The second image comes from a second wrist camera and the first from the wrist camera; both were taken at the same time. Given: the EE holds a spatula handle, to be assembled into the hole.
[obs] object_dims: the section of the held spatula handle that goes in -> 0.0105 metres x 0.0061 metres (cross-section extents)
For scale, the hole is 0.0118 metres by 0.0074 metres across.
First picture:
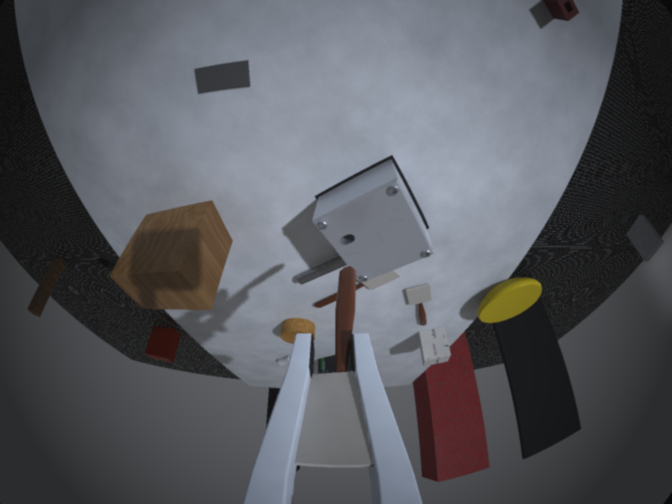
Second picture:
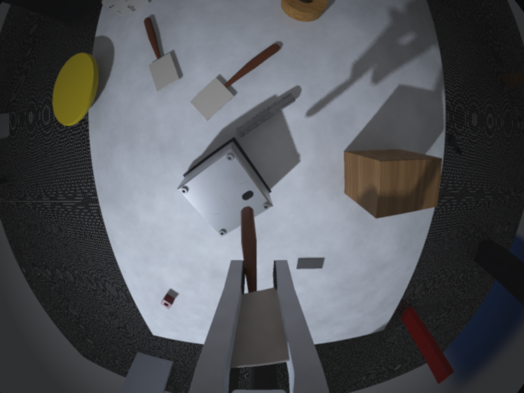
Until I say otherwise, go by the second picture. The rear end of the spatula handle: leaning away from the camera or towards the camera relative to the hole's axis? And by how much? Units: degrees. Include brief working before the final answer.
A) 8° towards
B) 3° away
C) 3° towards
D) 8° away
If it were straight, the spatula handle would be seen about 29° from end-on
It's seen about 37° from end-on
Its rear end leans 37 - 29 = 8° away from the camera, so its leading end points towards the camera
Answer: D
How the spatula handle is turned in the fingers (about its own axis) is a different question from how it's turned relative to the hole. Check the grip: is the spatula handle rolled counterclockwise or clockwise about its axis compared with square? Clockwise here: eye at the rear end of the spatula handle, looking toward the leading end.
Counterclockwise
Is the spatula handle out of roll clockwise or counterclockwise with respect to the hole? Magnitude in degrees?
17° clockwise
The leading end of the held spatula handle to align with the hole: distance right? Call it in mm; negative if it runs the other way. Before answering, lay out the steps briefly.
Leading end at [246, 208], hole at [247, 195]
Gap along the axis ≈ 27.9 mm
Pushed straight in, it lands at [245, 193]
Its miss has a component of 1.8 px left
Scale that way ≈ 1.08 px/mm
Offset = 1.8 / 1.08 = 1.7 mm
Answer: 1.7
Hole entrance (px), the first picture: [347, 239]
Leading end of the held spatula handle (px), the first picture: [347, 268]
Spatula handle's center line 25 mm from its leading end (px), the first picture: [346, 295]
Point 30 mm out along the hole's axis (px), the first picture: [345, 268]
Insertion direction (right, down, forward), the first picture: [0.09, -0.64, 0.76]
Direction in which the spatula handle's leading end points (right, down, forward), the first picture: [0.08, -0.53, 0.85]
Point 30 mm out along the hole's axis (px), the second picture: [249, 211]
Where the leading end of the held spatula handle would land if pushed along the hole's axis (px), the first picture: [349, 241]
